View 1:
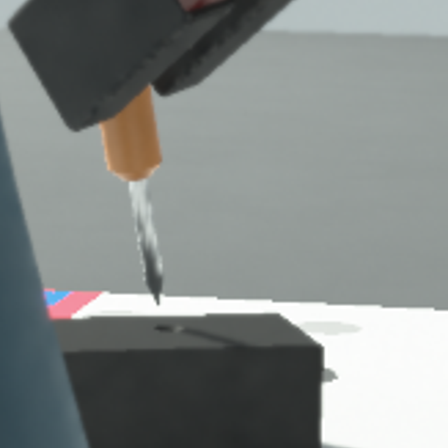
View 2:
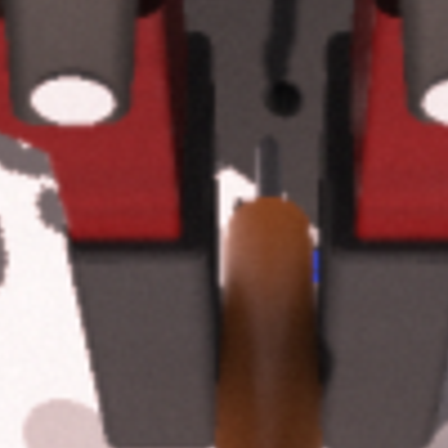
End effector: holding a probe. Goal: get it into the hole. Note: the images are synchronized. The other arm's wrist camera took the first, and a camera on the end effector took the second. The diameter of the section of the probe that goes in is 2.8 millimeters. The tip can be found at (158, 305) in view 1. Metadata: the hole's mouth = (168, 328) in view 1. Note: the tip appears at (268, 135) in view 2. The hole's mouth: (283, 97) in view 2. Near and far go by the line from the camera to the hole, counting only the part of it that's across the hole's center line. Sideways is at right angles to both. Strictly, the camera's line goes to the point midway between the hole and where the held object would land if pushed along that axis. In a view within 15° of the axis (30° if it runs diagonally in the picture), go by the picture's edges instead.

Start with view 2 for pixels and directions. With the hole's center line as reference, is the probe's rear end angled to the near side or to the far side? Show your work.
Tip at (268, 135)
50 mm back along its center line: (268, 395)
If it were straight, that would be at (119, 387)
The difference has a component of 58.3 px to the near side
At about 10.1 px/mm, that's 58.3 / 10.1 = 5.8 mm
Its rear end leans asin(5.8 / 50) = 7° that way, so its tip points to the far side
Final answer: near side
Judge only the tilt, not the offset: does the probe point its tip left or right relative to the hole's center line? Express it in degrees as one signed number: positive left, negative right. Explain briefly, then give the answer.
Tip at (268, 135)
50 mm back along its center line: (268, 395)
If it were straight, that would be at (119, 387)
The difference has a component of 131.7 px right
At about 12.51 px/mm, that's 131.7 / 12.51 = 10.5 mm
Its rear end leans asin(10.5 / 50) = 12° that way, so its tip points left
Final answer: 12
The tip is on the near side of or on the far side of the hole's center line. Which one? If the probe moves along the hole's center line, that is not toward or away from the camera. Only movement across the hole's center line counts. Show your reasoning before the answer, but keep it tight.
View 2: tip at (268, 135), hole at (283, 97)
View 1: tip at (158, 305), hole at (168, 328)
Let g be the gap along the axis, d the offset away from view 2's camera, and s the offset to the right in view 2
s ≈ 0.7 mm
In view 2 it looks 4.2 mm out along the axis: 0.45 g + 0.89 d = 4.2
In view 1 it looks 3.4 mm out along the axis: 0.98 g + 0.19 d - 0.05 s = 3.4
Solving: g = 2.9 mm, d = 3.3 mm
Final answer: far side
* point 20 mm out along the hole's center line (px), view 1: (171, 195)
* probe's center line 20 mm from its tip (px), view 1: (137, 180)
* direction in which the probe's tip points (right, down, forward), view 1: [0.13, 0.94, 0.30]
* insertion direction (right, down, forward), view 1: [-0.03, 0.99, 0.13]
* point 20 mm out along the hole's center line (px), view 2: (234, 178)
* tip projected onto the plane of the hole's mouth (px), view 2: (275, 124)
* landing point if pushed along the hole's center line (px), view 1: (158, 324)
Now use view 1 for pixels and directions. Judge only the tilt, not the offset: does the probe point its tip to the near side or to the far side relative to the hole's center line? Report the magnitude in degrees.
10° to the far side
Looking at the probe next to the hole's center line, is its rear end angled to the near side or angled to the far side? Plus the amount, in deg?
10° to the near side
